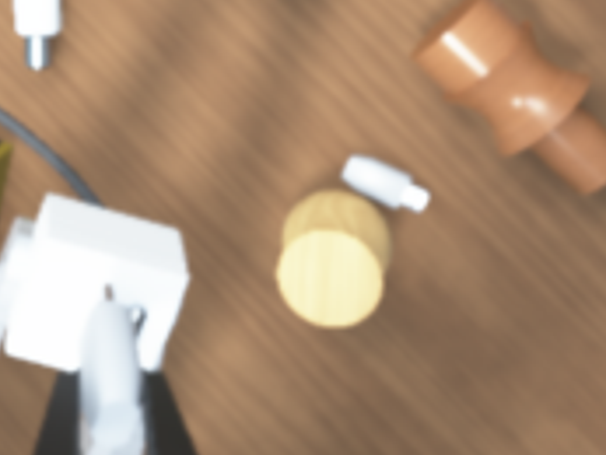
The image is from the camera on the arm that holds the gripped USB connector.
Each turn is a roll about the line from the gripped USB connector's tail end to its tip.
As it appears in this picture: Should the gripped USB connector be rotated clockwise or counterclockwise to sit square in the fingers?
Counterclockwise
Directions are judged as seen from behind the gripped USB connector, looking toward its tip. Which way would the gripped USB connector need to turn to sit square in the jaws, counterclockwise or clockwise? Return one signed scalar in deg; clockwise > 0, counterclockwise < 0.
-17
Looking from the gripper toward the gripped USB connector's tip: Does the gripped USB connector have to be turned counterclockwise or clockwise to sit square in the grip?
Counterclockwise
